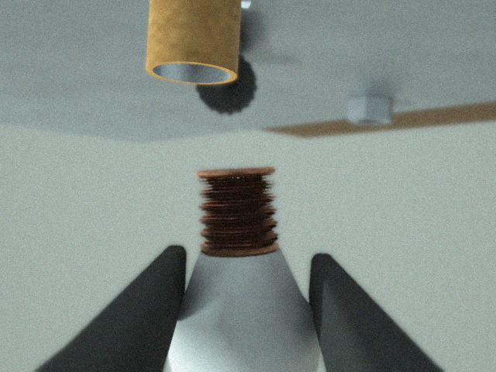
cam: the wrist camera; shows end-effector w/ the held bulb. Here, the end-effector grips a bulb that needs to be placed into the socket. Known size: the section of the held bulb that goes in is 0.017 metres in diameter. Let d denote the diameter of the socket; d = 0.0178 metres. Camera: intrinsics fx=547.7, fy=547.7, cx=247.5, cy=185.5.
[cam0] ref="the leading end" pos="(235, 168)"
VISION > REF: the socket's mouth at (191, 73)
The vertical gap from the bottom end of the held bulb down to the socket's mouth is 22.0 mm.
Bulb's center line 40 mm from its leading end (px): (245, 358)
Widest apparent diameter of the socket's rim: 78 px
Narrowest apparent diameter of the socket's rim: 18 px
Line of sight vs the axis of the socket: 77°
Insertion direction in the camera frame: [0.06, -1.00, 0.04]
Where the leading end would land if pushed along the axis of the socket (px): (241, 63)
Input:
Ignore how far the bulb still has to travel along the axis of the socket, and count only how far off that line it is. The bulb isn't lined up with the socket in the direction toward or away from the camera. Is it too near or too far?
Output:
Too near
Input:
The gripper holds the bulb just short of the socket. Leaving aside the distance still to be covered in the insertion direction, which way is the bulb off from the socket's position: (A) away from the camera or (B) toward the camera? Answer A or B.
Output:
B
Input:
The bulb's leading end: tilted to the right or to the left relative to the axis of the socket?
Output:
Left
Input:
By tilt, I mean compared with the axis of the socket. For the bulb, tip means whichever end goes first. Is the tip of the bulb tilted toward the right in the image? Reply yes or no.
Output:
no
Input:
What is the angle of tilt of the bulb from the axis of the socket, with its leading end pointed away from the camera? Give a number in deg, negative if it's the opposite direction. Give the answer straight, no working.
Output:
-5
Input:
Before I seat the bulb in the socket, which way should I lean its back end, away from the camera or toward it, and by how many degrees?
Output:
Toward the camera, by 5 degrees.
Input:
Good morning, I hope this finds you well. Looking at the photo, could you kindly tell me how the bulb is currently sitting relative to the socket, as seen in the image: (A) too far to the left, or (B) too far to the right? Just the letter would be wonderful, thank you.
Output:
B
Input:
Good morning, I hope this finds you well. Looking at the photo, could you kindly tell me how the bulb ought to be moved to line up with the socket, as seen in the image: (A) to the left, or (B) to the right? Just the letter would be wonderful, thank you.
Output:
A
